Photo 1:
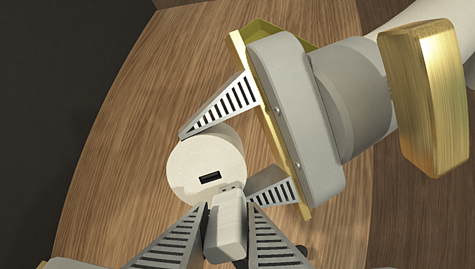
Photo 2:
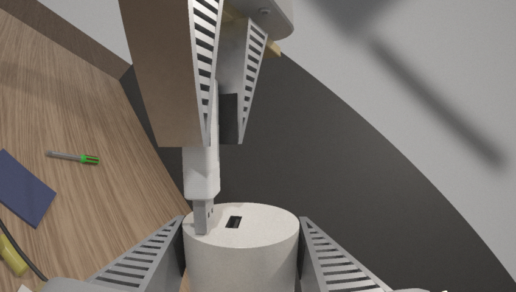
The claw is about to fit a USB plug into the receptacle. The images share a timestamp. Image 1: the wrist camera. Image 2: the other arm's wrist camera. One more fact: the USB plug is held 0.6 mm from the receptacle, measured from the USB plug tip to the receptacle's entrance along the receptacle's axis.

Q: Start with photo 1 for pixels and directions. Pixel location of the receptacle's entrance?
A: (210, 177)
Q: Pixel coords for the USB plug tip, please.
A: (230, 187)
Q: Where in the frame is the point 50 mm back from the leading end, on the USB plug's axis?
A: (224, 251)
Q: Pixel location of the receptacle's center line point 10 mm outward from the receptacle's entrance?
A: (208, 185)
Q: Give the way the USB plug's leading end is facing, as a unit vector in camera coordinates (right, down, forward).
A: [0.02, -0.31, 0.95]
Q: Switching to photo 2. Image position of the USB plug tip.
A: (205, 227)
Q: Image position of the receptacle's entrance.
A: (234, 221)
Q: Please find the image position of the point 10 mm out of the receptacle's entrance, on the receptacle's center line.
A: (233, 196)
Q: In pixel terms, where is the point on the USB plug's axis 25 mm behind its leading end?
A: (201, 157)
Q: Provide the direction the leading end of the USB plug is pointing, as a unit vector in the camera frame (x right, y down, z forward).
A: [0.01, 1.00, 0.05]
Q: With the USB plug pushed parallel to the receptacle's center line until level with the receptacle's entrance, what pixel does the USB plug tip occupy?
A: (205, 229)
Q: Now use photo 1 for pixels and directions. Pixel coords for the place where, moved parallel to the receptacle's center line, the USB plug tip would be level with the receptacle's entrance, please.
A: (230, 186)
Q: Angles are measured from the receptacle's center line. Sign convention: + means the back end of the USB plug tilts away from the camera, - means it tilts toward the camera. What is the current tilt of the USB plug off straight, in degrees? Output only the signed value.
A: +3
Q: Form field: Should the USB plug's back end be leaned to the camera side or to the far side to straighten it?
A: The back end should be leaned 3° to the camera side.
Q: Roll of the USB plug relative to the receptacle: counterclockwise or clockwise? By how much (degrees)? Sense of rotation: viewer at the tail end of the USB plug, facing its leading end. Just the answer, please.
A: counterclockwise, 1°
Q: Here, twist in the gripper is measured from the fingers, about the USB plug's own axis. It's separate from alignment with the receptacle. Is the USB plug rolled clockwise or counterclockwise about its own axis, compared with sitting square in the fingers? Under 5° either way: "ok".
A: counterclockwise
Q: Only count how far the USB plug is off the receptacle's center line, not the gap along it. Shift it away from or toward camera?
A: Toward
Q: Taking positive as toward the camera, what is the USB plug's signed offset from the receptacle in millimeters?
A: -4.4 mm
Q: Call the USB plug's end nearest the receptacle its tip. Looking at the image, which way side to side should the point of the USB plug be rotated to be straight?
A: Left
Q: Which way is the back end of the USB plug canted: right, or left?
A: It's canted left.
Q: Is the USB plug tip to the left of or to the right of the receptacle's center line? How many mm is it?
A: right, 11.7 mm
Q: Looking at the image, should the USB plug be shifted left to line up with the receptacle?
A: Yes
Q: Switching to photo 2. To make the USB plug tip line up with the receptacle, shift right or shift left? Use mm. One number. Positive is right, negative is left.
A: 10.6
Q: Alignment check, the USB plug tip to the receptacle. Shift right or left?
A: right
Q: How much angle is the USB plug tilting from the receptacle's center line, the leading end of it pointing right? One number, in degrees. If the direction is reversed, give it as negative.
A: 1
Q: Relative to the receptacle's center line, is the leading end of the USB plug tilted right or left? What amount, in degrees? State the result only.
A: right, 1°
